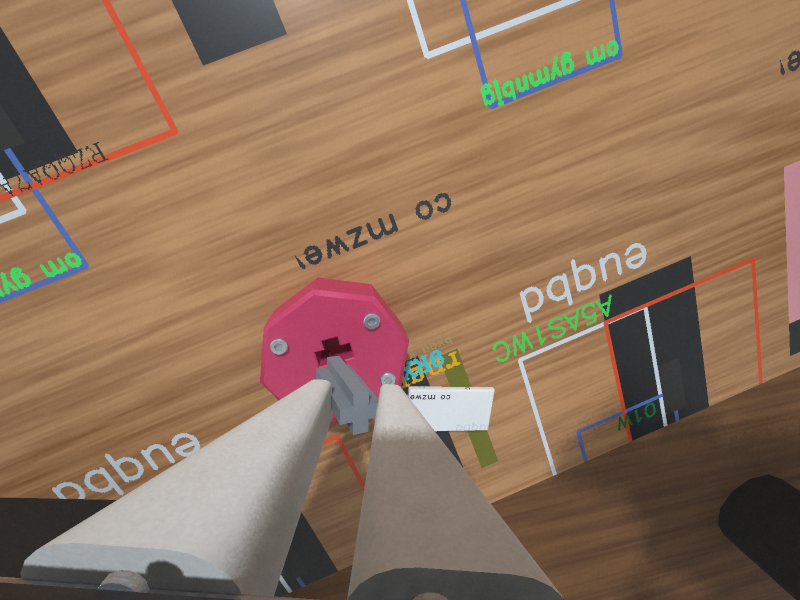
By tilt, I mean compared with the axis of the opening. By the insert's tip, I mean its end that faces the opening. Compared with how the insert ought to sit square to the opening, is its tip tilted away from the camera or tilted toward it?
Away from the camera
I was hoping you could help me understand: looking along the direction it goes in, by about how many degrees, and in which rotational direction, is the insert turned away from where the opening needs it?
17° clockwise
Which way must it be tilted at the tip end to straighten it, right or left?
right
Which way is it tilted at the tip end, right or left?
left
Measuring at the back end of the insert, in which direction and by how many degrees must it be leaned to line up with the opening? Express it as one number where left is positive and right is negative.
+16°
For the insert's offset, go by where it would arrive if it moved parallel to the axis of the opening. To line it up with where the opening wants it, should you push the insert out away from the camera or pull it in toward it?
Pull in
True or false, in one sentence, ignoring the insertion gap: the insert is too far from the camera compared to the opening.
True, it is too far from the camera.
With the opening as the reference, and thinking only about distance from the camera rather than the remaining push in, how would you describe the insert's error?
Further from the camera than the target
